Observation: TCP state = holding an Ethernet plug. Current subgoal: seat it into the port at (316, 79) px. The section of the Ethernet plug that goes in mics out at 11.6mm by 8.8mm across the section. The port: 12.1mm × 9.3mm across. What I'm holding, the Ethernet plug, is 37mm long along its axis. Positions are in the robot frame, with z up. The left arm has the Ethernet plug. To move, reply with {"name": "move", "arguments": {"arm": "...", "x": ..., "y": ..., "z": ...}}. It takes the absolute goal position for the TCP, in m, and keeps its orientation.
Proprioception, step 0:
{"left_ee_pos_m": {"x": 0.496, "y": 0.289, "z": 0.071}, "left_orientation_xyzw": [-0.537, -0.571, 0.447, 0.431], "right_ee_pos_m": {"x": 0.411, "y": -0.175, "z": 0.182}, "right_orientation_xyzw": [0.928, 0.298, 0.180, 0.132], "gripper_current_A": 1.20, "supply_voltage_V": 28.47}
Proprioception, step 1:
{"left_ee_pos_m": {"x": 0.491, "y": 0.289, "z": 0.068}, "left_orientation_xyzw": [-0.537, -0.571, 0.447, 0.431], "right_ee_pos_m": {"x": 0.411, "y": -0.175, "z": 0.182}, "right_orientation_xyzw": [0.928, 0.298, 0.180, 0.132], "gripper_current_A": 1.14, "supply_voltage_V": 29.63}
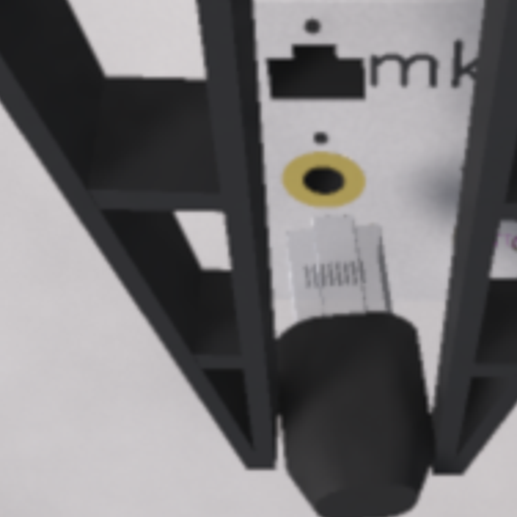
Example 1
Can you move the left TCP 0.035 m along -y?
{"name": "move", "arguments": {"arm": "left", "x": 0.491, "y": 0.254, "z": 0.068}}

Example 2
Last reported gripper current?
1.14 A
